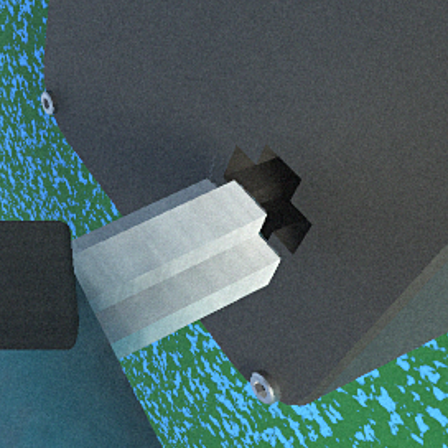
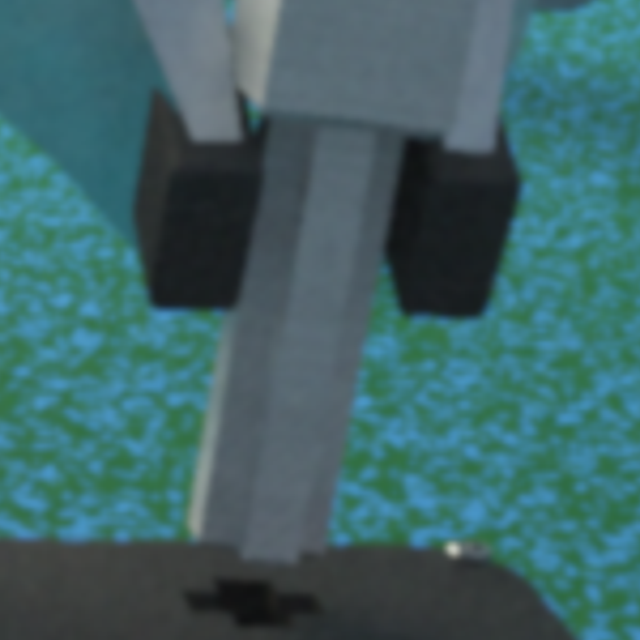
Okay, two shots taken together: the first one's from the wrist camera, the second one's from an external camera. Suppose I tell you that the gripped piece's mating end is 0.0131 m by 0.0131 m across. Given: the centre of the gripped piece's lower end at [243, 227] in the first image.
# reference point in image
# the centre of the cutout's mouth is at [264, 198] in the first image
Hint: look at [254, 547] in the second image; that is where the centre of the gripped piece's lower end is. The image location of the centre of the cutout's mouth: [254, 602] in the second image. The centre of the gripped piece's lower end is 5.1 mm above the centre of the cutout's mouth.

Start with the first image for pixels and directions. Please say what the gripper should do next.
Swing the gripped piece's back end 3.0° toward the top of the picture and 4.0° to the near side, pivoting on its leading end. Shift the gripped piece 2 mm toward the top of the picture and 1 mm to the far side. Then push it straight in.
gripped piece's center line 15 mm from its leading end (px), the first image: [136, 279]
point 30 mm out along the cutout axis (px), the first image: [49, 285]
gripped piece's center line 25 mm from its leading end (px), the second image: [298, 305]
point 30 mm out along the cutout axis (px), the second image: [282, 311]
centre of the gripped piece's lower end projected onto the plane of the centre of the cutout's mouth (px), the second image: [249, 594]
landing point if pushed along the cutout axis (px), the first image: [277, 213]
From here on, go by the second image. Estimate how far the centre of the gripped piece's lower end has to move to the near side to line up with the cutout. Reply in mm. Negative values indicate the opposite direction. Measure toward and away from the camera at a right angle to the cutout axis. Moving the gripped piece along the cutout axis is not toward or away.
2
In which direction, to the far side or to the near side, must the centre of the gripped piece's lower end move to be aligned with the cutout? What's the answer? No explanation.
near side
